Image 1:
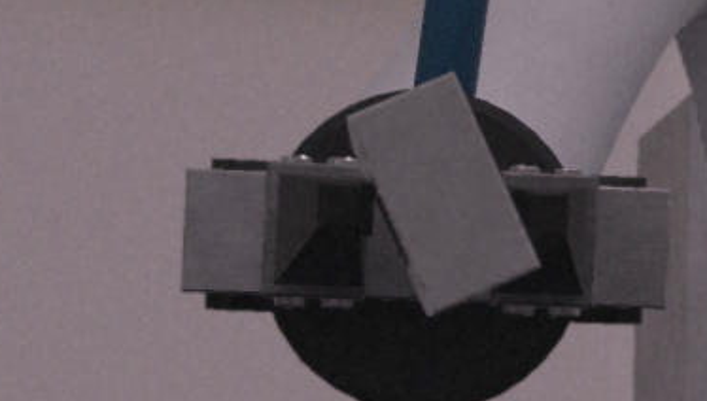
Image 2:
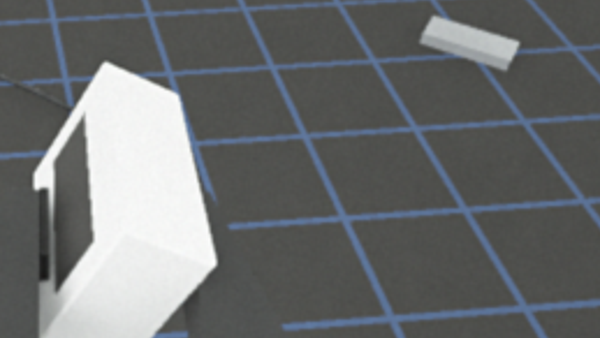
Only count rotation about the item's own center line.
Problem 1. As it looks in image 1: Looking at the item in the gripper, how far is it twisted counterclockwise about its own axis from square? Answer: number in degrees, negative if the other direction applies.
+26
